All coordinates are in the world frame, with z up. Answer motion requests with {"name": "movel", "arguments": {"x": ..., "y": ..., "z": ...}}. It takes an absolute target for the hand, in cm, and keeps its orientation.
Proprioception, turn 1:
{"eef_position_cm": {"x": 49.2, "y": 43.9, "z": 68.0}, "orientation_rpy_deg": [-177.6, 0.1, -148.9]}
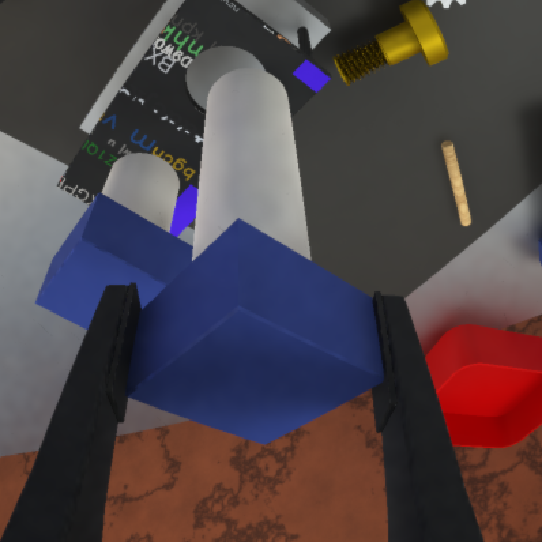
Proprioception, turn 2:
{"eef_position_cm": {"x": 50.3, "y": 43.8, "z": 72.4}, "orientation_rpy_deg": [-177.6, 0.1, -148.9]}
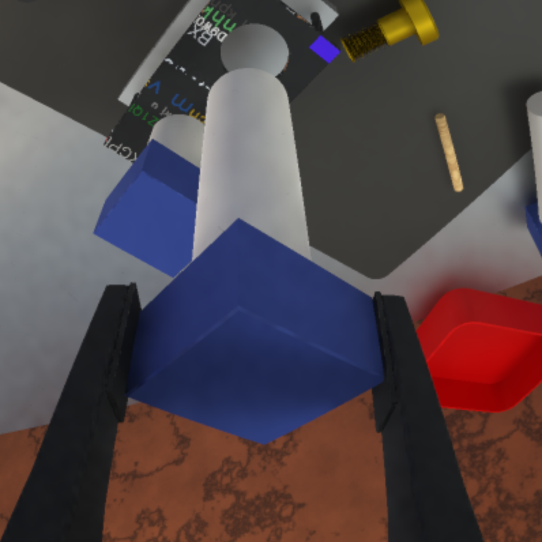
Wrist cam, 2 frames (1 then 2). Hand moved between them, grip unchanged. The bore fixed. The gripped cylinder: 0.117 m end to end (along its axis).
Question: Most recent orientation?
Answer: [-177.6, 0.1, -148.9]
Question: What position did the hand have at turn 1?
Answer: {"x": 49.2, "y": 43.9, "z": 68.0}
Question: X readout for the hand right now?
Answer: 50.3
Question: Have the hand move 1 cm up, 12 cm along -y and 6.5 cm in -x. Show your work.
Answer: Now at {"x": 50.3, "y": 43.8, "z": 72.4}
Move by {"x": -6.5, "y": -12.0, "z": 1.0}
x: 50.3 - 6.5 = 43.8
y: 43.8 - 12.0 = 31.8
z: 72.4 + 1.0 = 73.4
Answer: {"name": "movel", "arguments": {"x": 43.8, "y": 31.8, "z": 73.4}}
